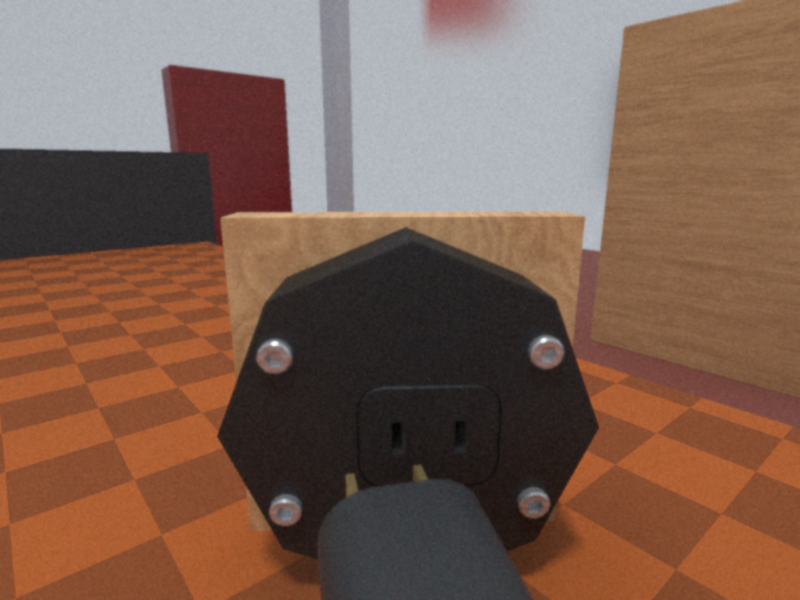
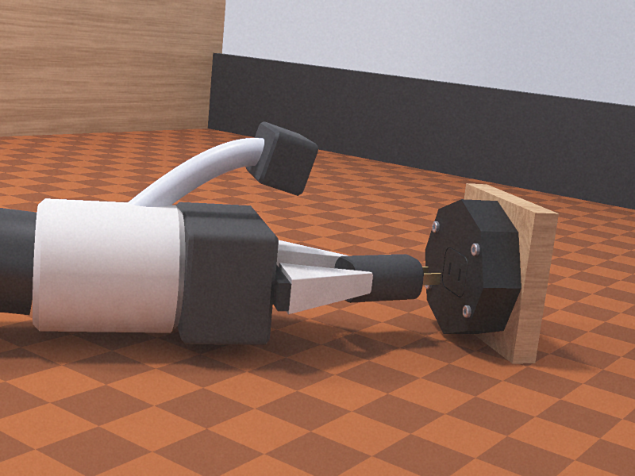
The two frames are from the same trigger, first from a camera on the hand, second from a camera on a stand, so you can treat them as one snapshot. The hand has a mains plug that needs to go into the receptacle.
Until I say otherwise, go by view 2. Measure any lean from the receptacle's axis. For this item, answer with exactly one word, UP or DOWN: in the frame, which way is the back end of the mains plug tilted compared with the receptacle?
DOWN

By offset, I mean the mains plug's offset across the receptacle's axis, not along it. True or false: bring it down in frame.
False

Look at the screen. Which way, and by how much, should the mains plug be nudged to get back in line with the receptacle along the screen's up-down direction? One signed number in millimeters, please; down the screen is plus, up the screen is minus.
-2.1 mm

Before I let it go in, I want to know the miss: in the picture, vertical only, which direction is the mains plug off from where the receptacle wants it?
Down

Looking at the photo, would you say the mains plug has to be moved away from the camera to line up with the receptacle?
No

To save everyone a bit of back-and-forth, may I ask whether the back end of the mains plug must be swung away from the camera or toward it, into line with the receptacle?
Away

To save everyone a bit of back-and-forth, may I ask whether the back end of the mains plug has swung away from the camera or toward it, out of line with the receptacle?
Toward

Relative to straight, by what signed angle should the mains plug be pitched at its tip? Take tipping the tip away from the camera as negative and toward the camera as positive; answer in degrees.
+10°
